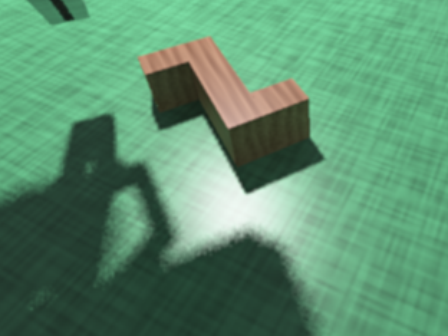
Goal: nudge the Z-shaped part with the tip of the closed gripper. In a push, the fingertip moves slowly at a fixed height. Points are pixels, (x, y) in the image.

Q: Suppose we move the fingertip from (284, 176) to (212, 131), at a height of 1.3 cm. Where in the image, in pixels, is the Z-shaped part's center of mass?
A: (222, 96)

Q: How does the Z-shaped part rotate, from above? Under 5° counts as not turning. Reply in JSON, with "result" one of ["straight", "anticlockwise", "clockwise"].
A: {"result": "clockwise"}
